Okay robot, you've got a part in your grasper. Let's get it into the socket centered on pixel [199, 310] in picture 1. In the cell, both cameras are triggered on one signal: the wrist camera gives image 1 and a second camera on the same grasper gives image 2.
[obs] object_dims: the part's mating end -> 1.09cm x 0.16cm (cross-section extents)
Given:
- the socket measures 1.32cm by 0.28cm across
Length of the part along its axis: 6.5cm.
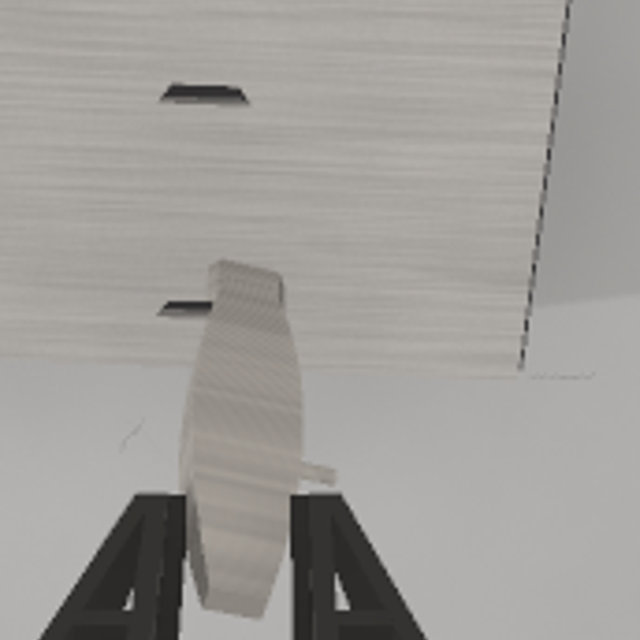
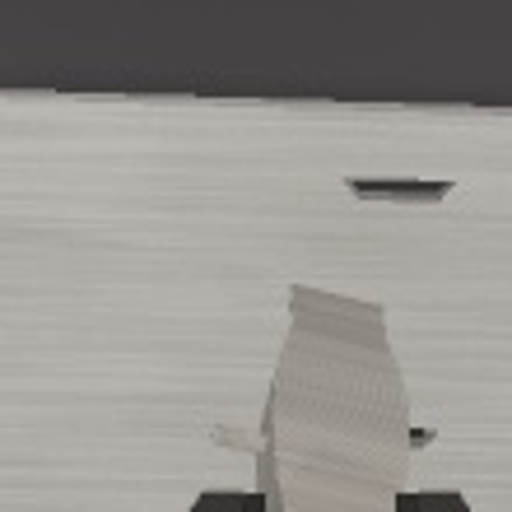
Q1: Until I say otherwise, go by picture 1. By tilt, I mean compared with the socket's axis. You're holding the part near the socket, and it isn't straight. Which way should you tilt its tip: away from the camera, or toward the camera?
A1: away
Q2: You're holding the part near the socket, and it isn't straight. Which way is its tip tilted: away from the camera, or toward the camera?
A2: toward
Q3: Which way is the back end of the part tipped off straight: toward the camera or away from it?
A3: The back end is tipped away from the camera.
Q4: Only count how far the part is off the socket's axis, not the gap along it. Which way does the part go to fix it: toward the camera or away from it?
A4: Away from the camera, 11.0 mm.
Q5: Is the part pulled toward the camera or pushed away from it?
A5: pulled
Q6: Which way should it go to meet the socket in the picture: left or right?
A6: Left
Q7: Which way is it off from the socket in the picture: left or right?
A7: Right
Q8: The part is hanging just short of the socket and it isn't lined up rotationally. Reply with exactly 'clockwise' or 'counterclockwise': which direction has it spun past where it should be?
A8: clockwise
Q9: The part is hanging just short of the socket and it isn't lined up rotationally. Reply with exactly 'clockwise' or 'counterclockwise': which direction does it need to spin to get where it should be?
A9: counterclockwise
